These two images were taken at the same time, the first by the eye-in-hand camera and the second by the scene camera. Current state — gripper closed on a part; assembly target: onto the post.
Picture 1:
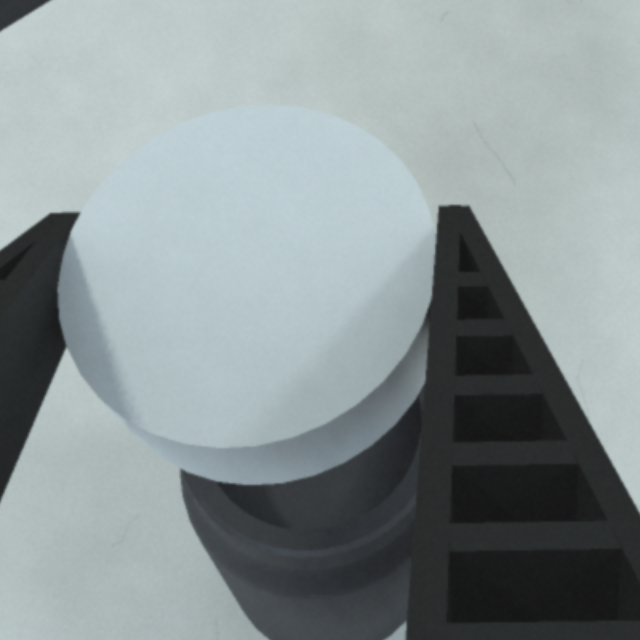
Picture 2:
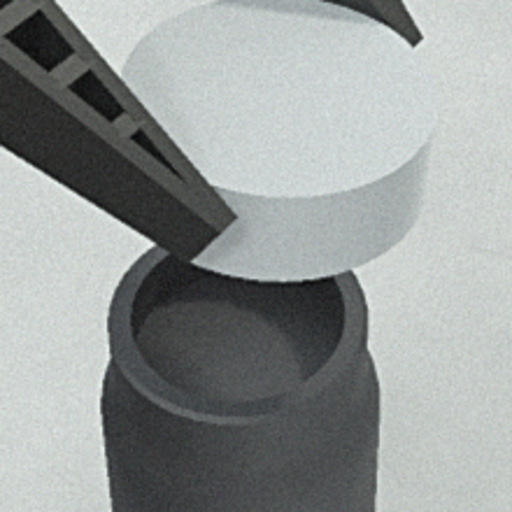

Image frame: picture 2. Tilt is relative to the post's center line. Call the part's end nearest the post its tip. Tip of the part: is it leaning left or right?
Left.

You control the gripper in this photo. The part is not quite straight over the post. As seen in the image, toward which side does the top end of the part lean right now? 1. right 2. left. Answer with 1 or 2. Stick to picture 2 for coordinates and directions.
1

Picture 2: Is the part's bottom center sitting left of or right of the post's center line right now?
Right

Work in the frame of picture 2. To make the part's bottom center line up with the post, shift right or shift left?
Left

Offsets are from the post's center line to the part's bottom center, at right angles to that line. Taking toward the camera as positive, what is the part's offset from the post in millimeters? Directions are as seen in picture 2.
-1.0 mm

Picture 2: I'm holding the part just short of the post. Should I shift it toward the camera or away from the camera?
I should shift it toward the camera.

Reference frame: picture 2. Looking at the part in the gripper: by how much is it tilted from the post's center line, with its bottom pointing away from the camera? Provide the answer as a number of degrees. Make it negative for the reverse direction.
-5

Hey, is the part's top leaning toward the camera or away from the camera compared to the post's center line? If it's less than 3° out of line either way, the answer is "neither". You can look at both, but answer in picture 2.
Away
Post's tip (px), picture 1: (312, 418)
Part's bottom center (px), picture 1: (272, 313)
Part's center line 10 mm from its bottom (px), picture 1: (260, 287)
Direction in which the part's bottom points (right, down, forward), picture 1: [0.03, 0.49, 0.87]
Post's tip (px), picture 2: (238, 313)
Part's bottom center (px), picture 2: (273, 172)
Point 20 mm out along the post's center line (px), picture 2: (235, 243)
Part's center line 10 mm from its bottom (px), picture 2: (276, 129)
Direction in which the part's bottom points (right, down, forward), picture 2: [-0.07, 0.80, 0.60]
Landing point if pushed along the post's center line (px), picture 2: (274, 308)
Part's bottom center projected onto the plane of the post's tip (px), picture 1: (287, 392)
